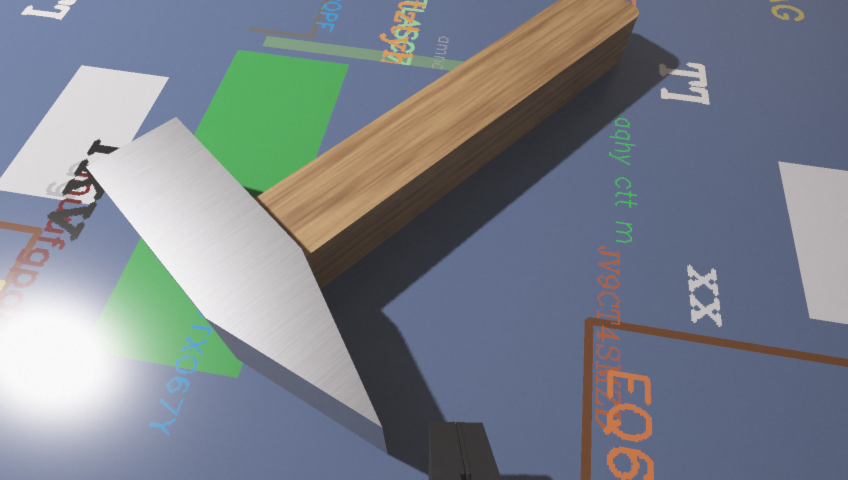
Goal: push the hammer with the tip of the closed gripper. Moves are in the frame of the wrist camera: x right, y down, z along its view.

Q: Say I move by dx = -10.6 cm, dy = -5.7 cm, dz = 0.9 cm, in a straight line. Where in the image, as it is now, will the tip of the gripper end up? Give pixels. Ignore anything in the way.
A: (66, 240)

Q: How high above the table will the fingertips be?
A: 3.6 cm

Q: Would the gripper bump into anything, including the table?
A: Yes
